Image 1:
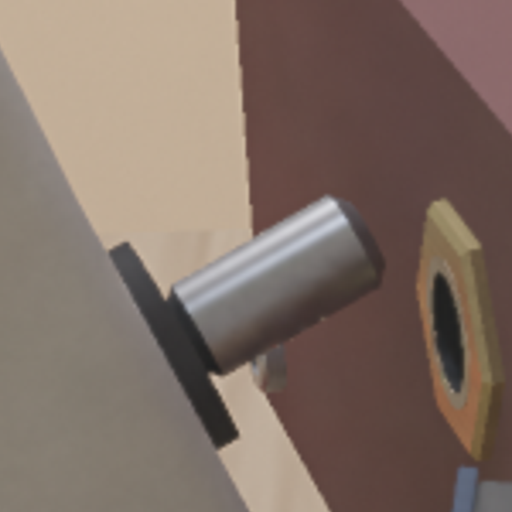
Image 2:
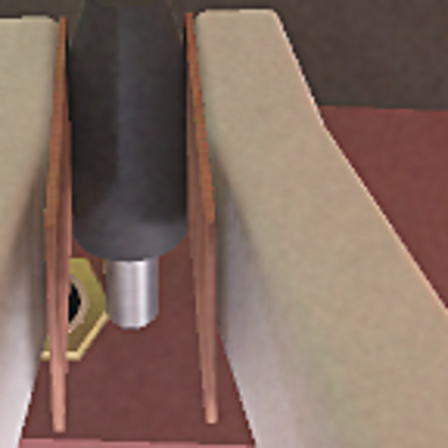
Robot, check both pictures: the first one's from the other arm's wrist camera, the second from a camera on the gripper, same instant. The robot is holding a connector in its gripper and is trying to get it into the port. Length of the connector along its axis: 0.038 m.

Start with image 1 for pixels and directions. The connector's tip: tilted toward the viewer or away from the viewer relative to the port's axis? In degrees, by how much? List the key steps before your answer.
If it were straight, the connector would be seen about 78° from end-on
It's seen about 84° from end-on
Its rear end leans 84 - 78 = 6° away from the viewer, so its tip points toward the viewer
So: 6° toward
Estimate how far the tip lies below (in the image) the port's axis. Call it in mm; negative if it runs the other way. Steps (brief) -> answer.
Tip at (367, 233), port at (448, 332)
Gap along the axis ≈ 1.9 mm
Pushed straight in, it lands at (402, 228)
Its miss has a component of 109.7 px toward the top of the picture
Scale that way ≈ 19.59 px/mm
Offset = 109.7 / 19.59 = 5.6 mm
So: -5.6
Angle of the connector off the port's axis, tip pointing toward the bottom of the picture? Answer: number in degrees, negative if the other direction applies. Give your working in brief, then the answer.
Tip at (367, 233)
10 mm back along its center line: (200, 329)
If it were straight, that would be at (178, 261)
The difference has a component of 70.4 px toward the bottom of the picture
At about 19.45 px/mm, that's 70.4 / 19.45 = 3.6 mm
Its rear end leans asin(3.6 / 10) = 21° that way, so its tip points toward the top of the picture
So: -21
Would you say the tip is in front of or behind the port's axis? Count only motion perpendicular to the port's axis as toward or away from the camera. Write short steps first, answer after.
Image 1: tip at (367, 233), port at (448, 332)
Image 2: tip at (132, 316), port at (51, 302)
Let g be the gap along the axis, d the offset away from image 1's camera, and s the offset downward in image 1
s ≈ -5.6 mm
In image 1 it looks 3.4 mm out along the axis: 0.97 g + 0.22 d = 3.4
In image 2 it looks 8.4 mm across the axis (right is positive): 0.96 d - 0.29 s = 8.4
Solving: g = 1.9 mm, d = 7.1 mm
So: behind
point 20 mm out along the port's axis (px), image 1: (55, 393)
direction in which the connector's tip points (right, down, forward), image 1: [0.86, -0.50, 0.08]
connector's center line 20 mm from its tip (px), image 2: (128, 148)
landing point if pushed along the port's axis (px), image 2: (132, 325)
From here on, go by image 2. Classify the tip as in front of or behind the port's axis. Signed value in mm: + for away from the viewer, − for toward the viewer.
-2.9
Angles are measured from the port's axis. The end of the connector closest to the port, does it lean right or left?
It leans right.
